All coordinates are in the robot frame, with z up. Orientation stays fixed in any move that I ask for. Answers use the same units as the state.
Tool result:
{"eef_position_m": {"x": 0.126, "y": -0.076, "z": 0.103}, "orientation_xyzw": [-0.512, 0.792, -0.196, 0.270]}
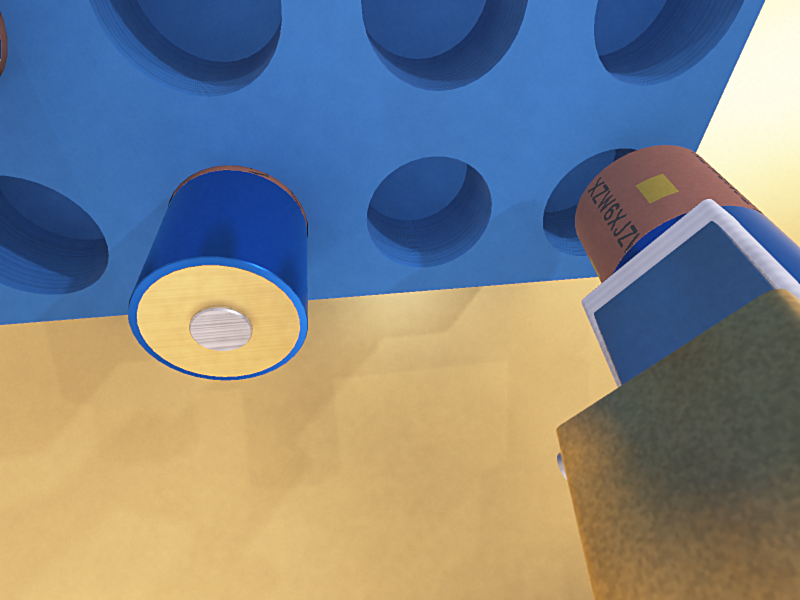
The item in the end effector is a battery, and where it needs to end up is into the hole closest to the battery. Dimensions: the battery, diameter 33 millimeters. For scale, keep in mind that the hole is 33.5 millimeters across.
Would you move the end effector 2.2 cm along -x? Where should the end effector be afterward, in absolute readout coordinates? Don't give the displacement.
{"x": 0.104, "y": -0.076, "z": 0.103}
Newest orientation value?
[-0.512, 0.792, -0.196, 0.270]
